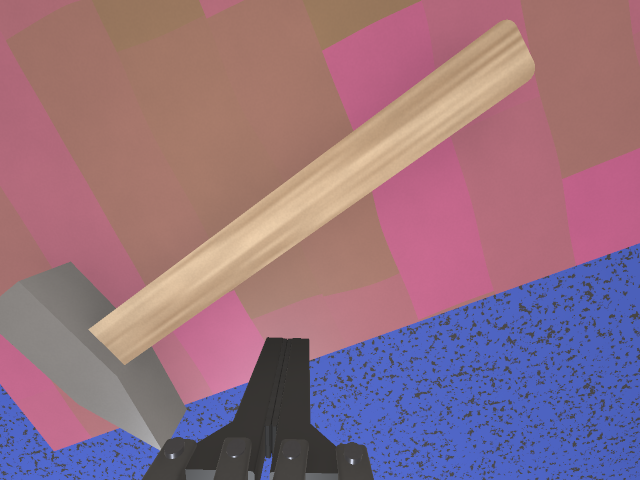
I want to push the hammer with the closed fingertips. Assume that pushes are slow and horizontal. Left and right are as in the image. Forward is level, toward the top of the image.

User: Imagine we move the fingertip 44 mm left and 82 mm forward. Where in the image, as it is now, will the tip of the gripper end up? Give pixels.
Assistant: (158, 150)

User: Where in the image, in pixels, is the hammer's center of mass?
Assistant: (114, 332)

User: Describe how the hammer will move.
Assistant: It slides, and turns counterclockwise by about 45° (seen from above).

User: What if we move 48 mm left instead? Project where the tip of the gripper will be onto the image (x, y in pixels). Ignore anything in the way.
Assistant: (175, 350)

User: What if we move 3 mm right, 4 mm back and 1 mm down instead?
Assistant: (294, 357)
